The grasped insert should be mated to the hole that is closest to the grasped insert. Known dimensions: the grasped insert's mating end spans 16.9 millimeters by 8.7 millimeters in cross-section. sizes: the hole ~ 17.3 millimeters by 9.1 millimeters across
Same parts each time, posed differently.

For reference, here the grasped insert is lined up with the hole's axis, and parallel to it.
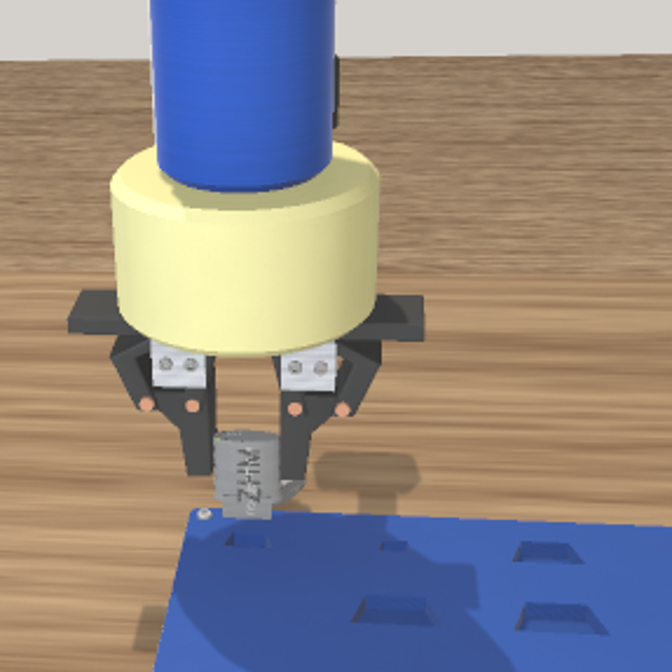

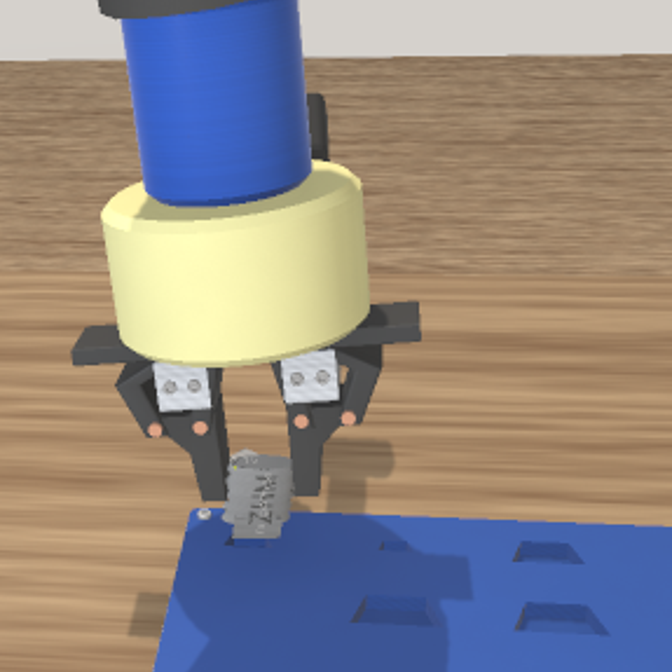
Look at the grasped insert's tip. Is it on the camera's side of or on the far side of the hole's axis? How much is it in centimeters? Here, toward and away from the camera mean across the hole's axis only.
0.0 cm
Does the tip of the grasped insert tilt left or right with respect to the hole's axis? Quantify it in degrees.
Left, 6 degrees
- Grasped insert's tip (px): (254, 530)
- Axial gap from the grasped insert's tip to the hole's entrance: 0.4 cm
